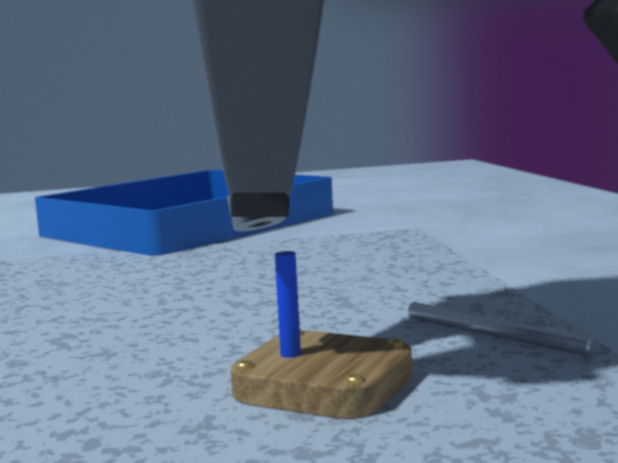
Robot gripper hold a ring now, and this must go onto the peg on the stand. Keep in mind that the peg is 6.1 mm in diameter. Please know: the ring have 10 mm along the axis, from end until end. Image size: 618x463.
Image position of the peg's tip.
(285, 253)
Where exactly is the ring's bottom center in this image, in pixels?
(260, 224)
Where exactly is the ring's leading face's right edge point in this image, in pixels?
(285, 218)
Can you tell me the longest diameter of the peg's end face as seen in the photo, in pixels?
21 px
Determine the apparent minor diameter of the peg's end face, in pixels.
4 px
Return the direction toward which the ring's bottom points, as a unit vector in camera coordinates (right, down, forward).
[0.22, 0.96, -0.15]
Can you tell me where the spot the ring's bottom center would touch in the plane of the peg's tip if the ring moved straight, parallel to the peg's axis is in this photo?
(261, 254)
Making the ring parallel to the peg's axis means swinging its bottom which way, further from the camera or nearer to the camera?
Further
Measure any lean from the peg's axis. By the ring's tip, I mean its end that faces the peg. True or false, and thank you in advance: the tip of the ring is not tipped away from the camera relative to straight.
True
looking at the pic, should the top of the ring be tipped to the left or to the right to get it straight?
right
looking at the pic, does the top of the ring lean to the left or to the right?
left
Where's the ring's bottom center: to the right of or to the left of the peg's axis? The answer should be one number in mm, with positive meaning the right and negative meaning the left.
-6.6
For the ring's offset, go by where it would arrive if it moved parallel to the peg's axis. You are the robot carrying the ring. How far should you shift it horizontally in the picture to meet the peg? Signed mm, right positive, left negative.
+6.6 mm
